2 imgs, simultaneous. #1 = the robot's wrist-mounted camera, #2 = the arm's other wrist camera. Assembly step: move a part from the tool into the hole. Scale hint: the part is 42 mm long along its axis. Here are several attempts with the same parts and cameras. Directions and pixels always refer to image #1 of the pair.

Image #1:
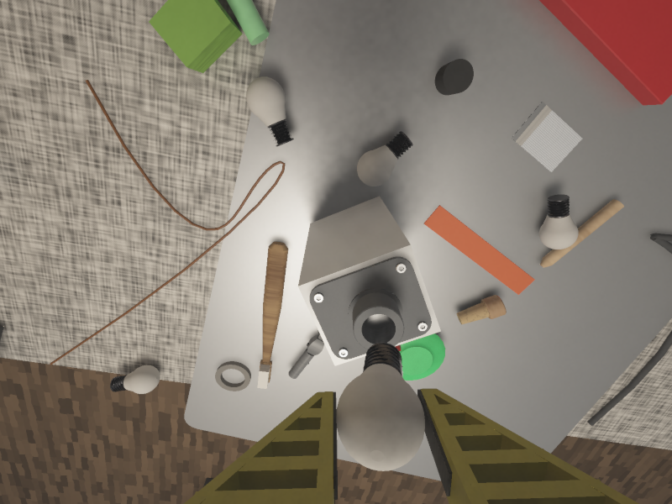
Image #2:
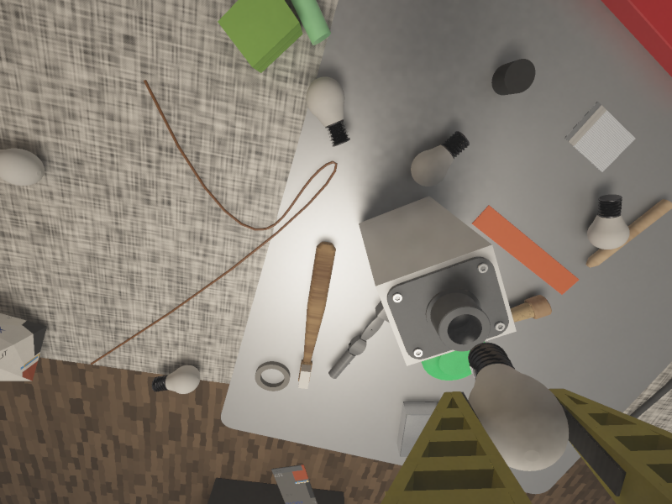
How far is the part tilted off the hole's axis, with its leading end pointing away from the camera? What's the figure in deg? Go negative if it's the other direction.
2
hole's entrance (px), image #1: (378, 329)
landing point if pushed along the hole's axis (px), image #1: (377, 326)

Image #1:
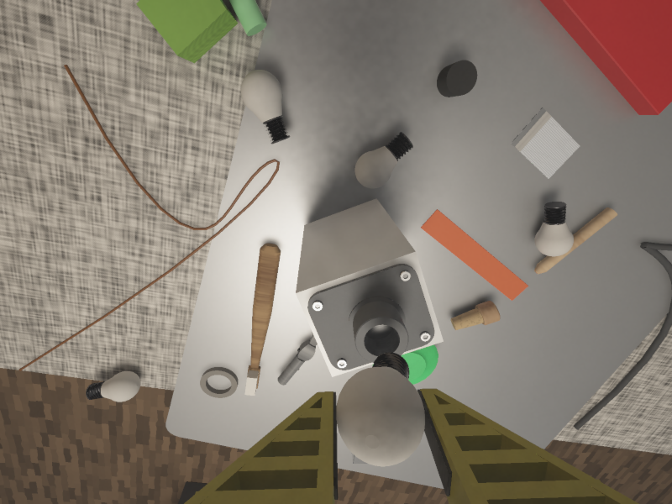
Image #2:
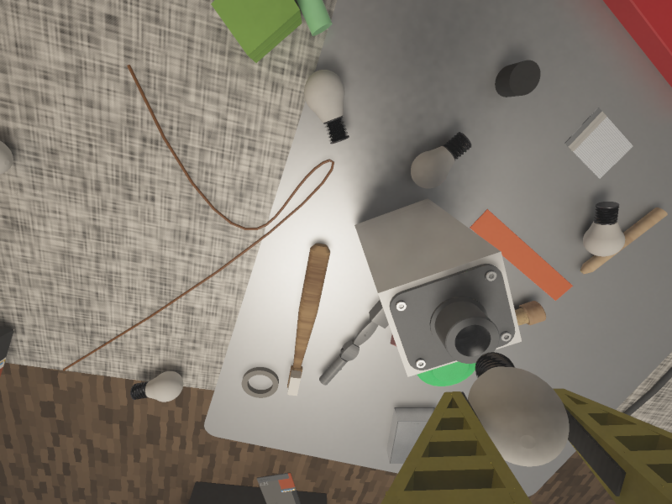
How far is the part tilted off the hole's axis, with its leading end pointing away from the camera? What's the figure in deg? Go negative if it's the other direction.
16
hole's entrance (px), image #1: (381, 340)
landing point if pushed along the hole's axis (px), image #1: (384, 344)

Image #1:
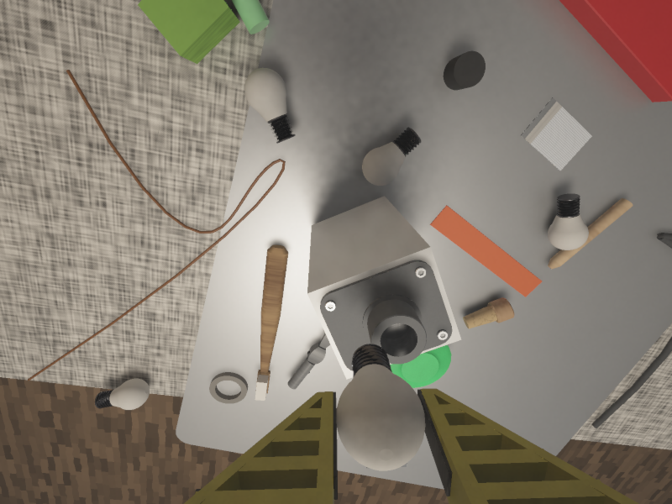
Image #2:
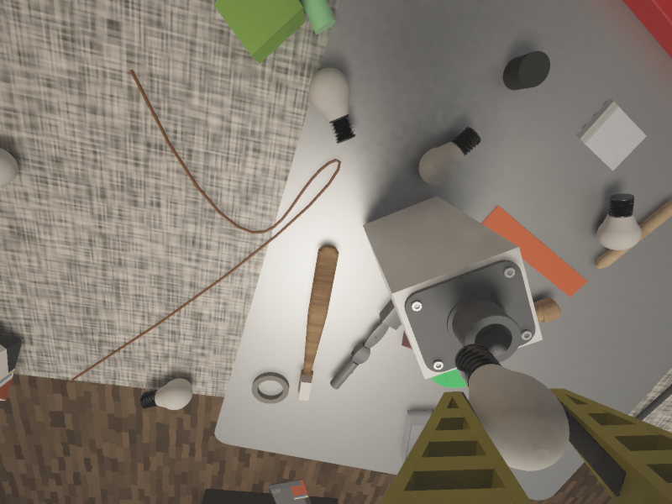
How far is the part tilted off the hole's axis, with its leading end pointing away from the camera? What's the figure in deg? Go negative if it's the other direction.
2
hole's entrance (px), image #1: (398, 340)
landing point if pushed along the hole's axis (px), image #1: (367, 343)

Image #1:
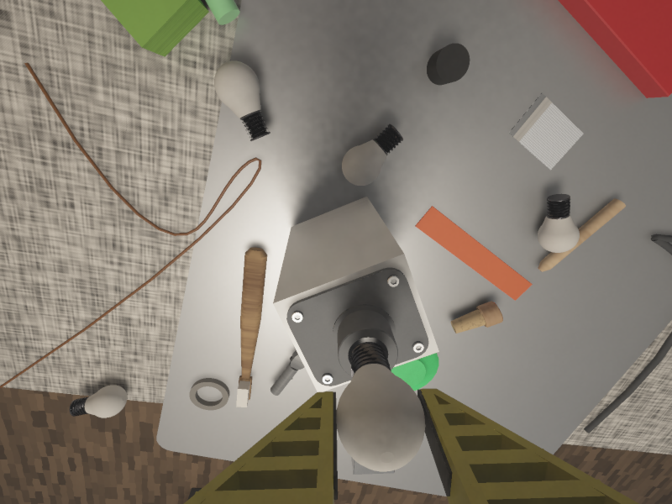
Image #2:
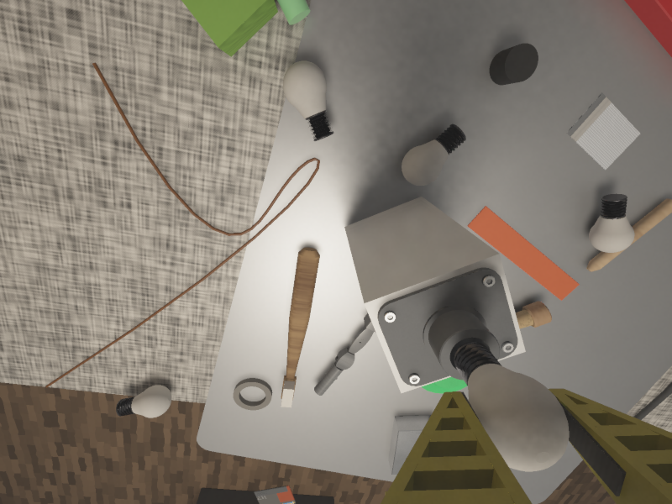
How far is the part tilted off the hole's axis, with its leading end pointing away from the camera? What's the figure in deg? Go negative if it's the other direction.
0
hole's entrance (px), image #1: (368, 355)
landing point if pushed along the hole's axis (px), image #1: (368, 355)

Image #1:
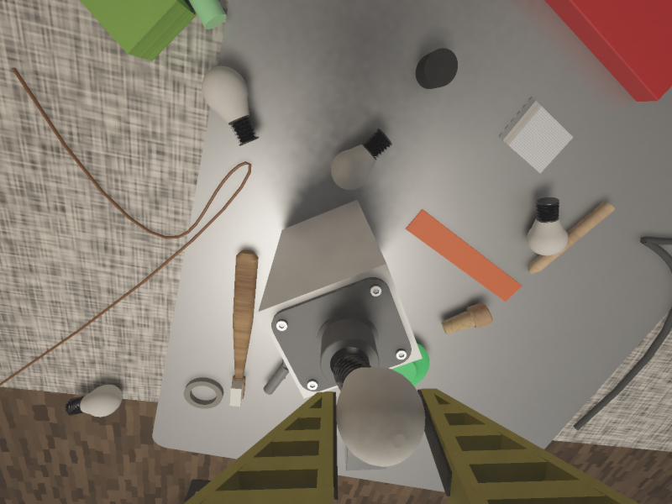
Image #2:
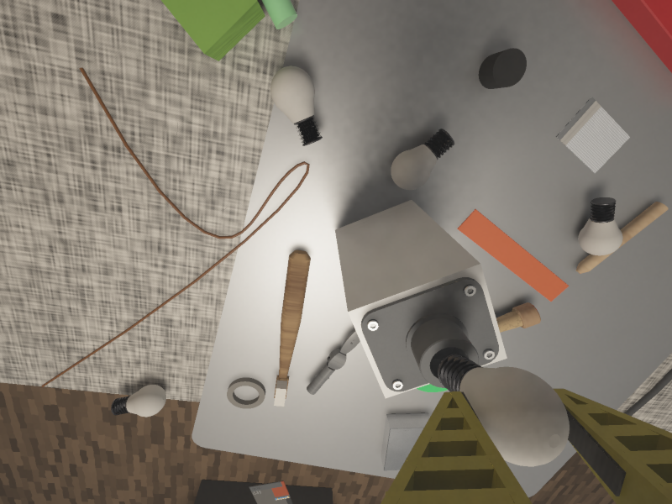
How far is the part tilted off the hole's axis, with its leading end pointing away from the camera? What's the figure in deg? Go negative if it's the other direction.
13
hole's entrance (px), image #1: (349, 364)
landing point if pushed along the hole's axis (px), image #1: (349, 364)
